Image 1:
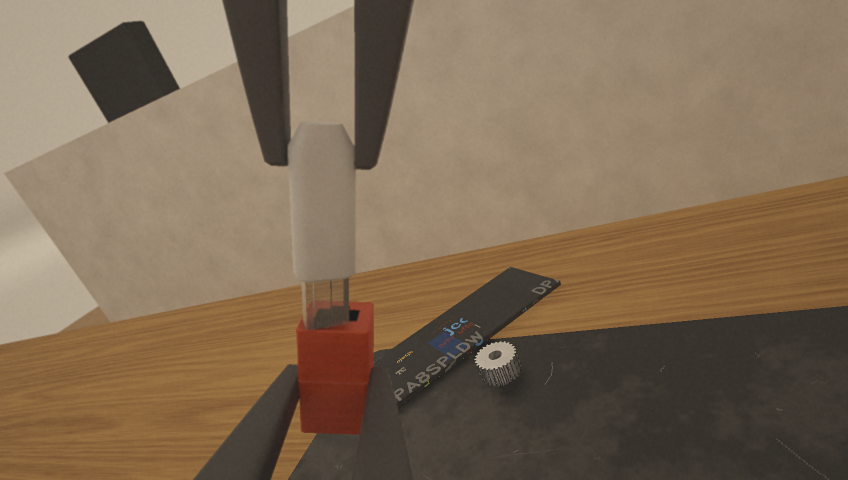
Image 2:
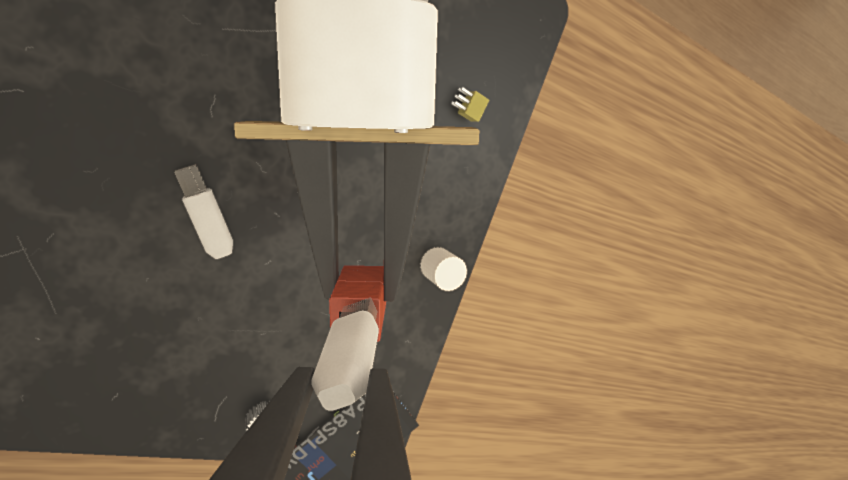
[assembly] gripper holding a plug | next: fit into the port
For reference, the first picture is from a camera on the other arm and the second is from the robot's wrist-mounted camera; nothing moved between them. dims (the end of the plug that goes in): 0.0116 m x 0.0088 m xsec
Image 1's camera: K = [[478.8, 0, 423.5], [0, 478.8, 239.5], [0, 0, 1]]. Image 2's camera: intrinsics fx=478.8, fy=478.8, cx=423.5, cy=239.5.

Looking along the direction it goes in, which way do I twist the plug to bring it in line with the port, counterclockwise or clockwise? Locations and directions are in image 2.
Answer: Twist it 22.4° clockwise.

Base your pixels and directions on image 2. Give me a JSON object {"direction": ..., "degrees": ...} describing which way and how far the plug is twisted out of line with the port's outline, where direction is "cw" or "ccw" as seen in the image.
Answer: {"direction": "ccw", "degrees": 22.4}

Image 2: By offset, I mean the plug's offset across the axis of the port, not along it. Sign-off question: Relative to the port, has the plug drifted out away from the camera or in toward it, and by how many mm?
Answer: In toward the camera, 5.6 mm

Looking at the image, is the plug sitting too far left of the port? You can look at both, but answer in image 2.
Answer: No

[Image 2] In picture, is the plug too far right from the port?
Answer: Yes

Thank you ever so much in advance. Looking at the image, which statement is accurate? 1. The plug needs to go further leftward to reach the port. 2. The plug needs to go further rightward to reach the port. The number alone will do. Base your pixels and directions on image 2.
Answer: 1
